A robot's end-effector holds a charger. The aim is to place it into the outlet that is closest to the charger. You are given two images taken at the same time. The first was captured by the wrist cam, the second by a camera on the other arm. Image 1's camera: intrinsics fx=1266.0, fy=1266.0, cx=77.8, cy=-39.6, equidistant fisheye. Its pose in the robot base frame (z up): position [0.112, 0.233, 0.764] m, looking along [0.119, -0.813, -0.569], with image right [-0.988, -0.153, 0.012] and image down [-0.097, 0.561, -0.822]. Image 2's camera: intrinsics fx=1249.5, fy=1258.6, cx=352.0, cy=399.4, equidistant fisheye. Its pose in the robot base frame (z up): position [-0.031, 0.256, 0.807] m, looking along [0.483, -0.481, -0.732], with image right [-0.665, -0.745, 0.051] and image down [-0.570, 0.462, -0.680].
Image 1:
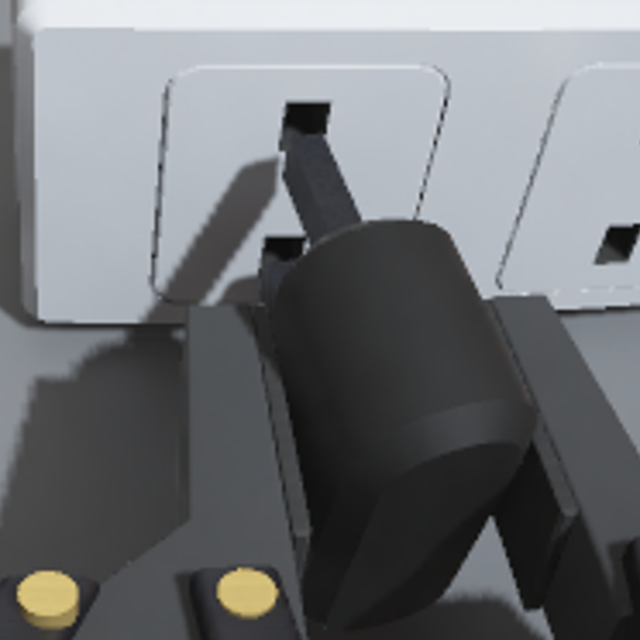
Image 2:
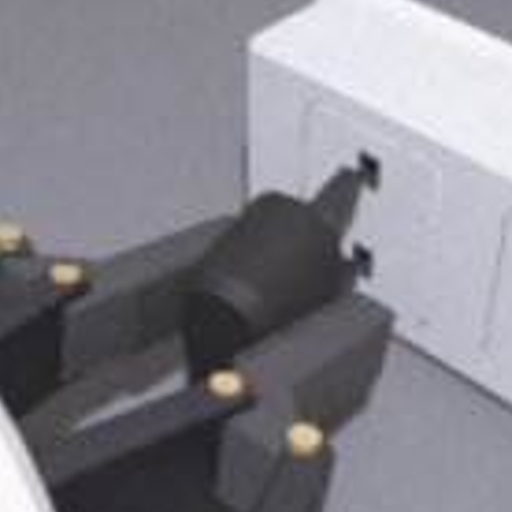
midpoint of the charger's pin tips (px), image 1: (288, 216)
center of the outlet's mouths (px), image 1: (292, 195)
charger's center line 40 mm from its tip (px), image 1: (401, 507)
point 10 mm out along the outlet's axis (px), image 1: (303, 257)
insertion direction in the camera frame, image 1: [0.00, -0.57, 0.82]
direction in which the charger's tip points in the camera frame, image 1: [-0.18, -0.60, 0.78]
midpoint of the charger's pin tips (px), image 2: (351, 225)
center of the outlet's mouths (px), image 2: (365, 218)
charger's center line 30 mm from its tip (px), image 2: (268, 323)
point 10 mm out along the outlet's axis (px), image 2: (331, 242)
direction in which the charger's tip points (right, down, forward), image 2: [0.49, -0.65, 0.58]
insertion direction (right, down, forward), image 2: [0.64, -0.54, 0.55]
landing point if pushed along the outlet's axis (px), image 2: (361, 218)
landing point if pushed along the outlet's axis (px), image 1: (285, 198)
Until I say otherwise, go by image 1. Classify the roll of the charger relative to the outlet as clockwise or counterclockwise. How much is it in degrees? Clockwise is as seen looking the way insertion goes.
0°
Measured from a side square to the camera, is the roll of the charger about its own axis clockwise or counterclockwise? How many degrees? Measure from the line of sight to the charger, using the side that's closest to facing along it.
clockwise, 21°
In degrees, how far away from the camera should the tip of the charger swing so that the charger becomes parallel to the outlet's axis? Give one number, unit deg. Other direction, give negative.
5
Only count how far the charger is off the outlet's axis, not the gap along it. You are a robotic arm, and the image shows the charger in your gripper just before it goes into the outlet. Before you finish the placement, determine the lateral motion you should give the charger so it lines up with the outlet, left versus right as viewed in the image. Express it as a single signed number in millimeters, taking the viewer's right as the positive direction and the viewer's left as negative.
+1.0 mm
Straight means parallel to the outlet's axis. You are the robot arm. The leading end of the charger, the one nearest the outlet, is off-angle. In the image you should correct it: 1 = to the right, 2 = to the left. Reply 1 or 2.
1
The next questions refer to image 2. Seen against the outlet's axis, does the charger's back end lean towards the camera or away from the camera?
towards
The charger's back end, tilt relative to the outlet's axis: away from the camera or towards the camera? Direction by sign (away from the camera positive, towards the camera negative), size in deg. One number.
-4
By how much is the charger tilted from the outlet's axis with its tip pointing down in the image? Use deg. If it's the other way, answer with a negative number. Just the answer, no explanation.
-10
